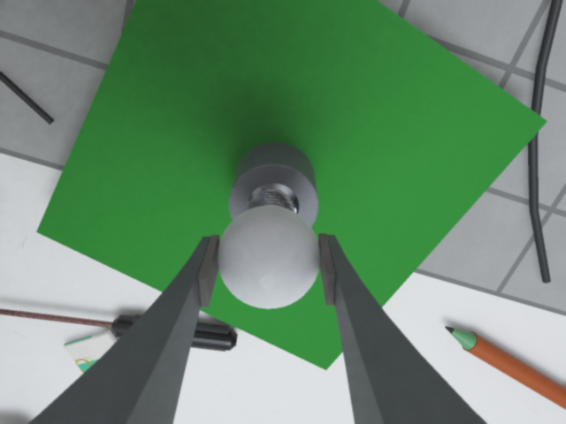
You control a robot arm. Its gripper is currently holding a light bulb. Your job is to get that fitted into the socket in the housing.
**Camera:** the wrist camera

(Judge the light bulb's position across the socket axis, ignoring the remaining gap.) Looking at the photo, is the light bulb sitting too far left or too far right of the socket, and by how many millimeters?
Too far left, 0.7 mm
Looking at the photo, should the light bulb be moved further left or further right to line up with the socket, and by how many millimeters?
Further right, 0.7 mm
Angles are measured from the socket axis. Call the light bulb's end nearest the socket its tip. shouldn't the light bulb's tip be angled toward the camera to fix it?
yes
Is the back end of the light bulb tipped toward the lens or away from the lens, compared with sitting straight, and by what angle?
Toward the lens, 5°
